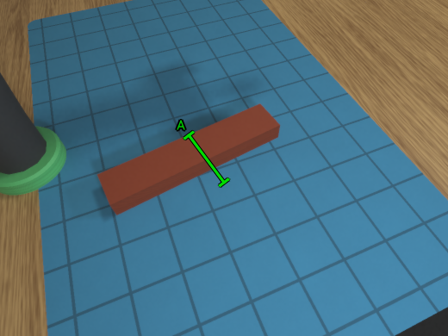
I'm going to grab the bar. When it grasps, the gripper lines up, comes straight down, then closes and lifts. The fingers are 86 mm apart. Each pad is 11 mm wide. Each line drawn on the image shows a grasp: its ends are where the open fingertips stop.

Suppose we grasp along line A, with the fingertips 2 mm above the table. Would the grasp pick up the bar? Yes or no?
Yes
